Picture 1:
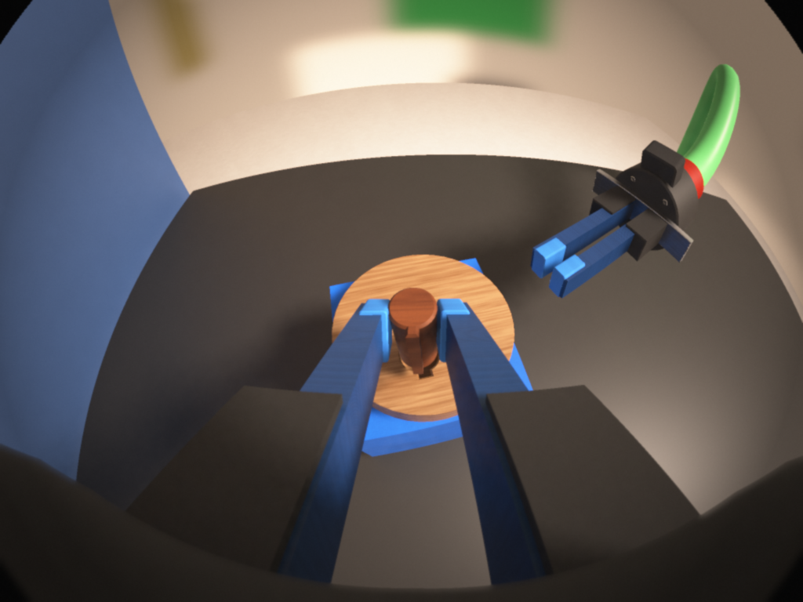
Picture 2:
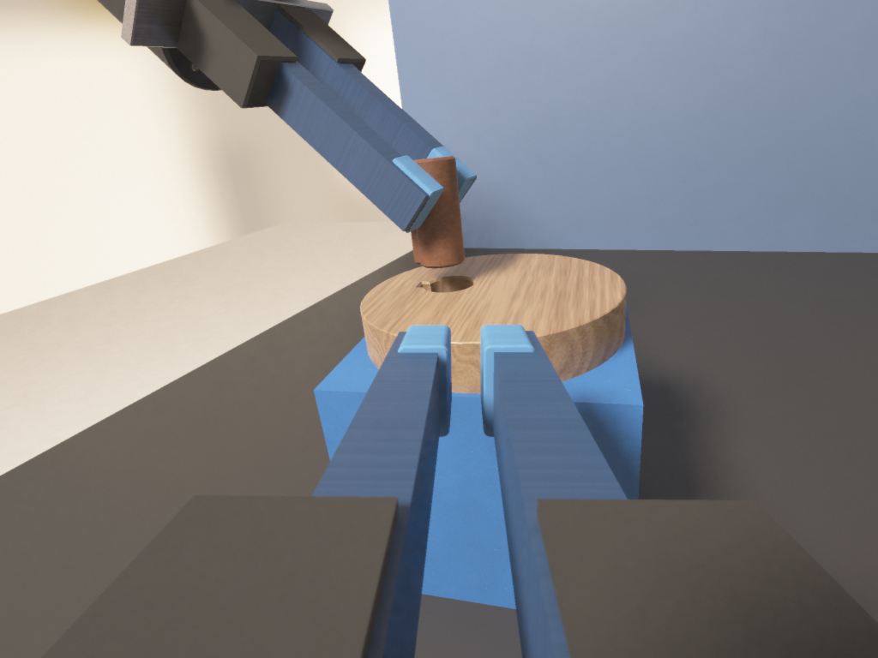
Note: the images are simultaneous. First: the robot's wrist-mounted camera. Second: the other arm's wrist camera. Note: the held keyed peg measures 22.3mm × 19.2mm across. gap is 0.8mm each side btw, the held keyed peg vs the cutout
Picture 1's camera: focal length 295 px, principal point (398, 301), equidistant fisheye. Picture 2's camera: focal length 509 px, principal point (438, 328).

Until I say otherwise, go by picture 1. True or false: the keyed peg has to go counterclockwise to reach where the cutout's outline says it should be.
True.
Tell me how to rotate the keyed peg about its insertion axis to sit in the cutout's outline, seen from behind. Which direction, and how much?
Counterclockwise, 13 degrees
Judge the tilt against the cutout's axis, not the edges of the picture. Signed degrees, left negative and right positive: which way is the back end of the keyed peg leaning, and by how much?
-3°
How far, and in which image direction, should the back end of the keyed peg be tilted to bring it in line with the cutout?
3° to the right
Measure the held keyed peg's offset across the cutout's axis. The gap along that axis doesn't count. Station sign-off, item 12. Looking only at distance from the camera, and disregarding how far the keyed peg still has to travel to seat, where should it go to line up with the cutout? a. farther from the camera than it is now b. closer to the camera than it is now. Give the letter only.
a
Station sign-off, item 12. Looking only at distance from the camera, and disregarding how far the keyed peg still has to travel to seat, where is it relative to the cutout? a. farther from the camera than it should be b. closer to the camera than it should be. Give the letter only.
b
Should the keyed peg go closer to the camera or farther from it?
Farther
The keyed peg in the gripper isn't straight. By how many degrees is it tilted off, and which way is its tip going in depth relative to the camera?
2°, tip away from the camera
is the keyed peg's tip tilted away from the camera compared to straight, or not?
yes
